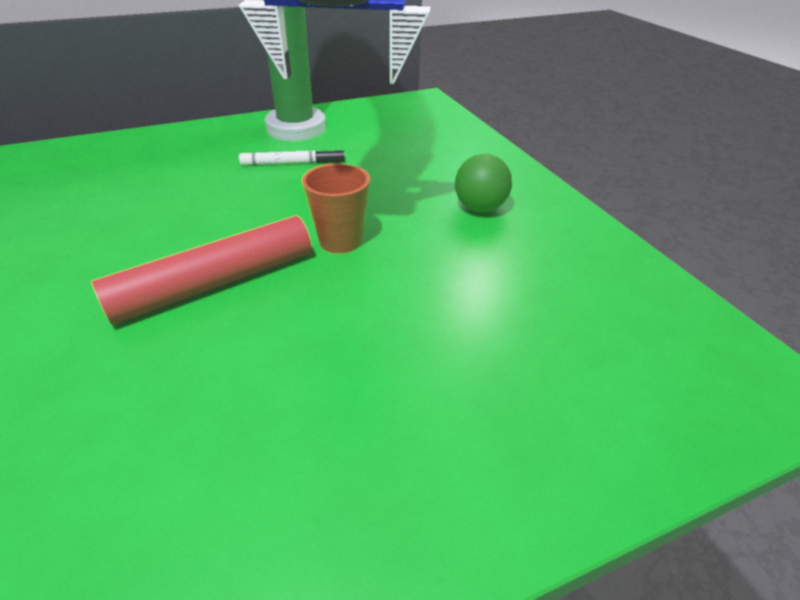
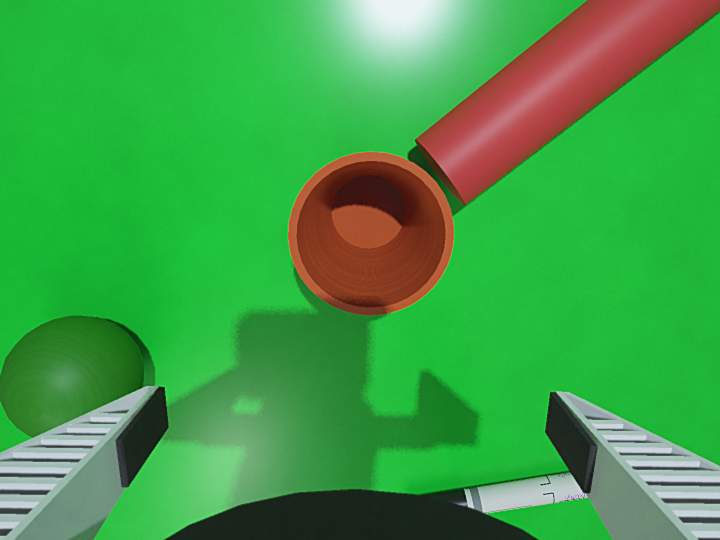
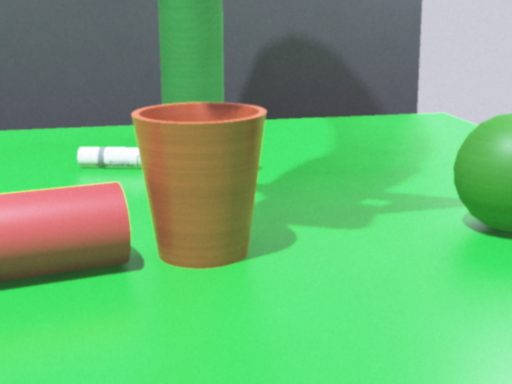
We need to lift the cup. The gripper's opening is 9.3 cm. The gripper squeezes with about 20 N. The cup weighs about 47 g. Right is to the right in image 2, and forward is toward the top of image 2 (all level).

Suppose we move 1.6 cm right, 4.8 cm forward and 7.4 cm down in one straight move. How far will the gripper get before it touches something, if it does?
All the way
